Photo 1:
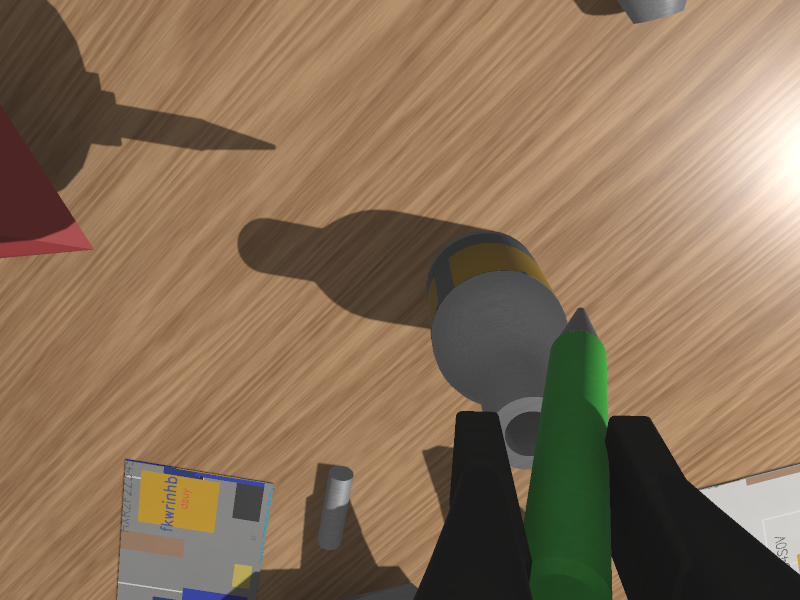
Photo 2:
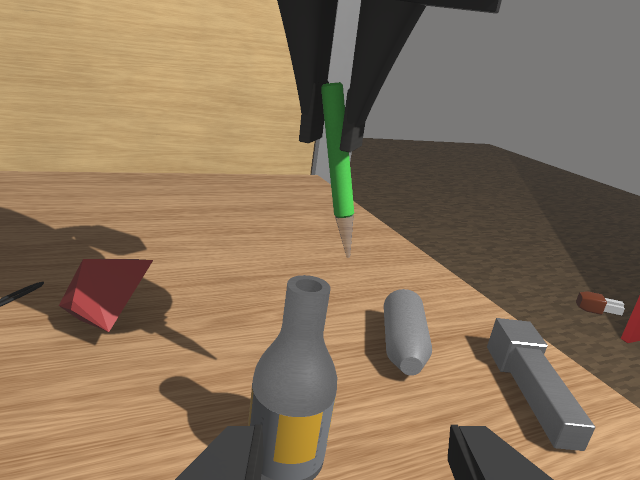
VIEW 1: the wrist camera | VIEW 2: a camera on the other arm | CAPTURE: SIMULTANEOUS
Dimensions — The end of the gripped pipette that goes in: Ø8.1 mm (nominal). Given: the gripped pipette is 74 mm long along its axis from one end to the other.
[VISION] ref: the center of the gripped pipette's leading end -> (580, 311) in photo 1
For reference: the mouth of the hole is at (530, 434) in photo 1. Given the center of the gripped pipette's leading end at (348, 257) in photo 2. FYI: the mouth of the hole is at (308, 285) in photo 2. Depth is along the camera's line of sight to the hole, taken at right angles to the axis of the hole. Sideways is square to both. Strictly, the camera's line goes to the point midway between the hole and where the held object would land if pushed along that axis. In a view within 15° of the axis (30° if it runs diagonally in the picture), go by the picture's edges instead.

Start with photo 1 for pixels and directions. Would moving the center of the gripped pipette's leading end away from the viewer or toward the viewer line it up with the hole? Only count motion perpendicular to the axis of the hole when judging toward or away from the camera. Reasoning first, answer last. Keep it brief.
Photo 1: tip at (580, 311), hole at (530, 434)
Photo 2: tip at (348, 257), hole at (308, 285)
Let g be the gap along the axis, d the offset away from photo 1's camera, and s the offset to the right in photo 1
s ≈ 18.5 mm
In photo 1 it looks -18.9 mm out along the axis: 0.55 g + 0.83 d - 0.09 s = -18.9
In photo 2 it looks 14.8 mm out along the axis: 0.88 g - 0.46 d + 0.06 s = 14.8
Solving: g = 3.5 mm, d = -23.1 mm
So: Away
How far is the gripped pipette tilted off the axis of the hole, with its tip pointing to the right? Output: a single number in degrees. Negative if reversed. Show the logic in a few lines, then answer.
Tip at (580, 311)
50 mm back along its center line: (571, 458)
If it were straight, that would be at (682, 468)
The difference has a component of 97.2 px to the left
At about 8.47 px/mm, that's 97.2 / 8.47 = 11.5 mm
Its tail end leans asin(11.5 / 50) = 13° that way, so its tip points to the right
So: 13
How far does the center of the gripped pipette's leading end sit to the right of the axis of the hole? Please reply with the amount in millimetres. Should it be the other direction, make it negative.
18.5
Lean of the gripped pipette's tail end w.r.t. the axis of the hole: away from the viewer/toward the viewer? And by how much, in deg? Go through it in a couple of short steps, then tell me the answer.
Tip at (580, 311)
50 mm back along its center line: (571, 458)
If it were straight, that would be at (682, 468)
The difference has a component of 40.6 px toward the viewer
At about 6.89 px/mm, that's 40.6 / 6.89 = 5.9 mm
Its tail end leans asin(5.9 / 50) = 7° that way, so its tip points away from the viewer
So: Toward, 7°
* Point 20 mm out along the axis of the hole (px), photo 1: (550, 494)
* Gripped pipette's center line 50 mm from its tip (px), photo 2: (337, 143)
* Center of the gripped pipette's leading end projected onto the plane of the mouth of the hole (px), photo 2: (347, 264)
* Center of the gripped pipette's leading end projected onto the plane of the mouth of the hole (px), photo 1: (576, 304)
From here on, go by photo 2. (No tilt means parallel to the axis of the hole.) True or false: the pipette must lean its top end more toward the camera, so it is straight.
True
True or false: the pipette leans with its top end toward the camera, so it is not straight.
False
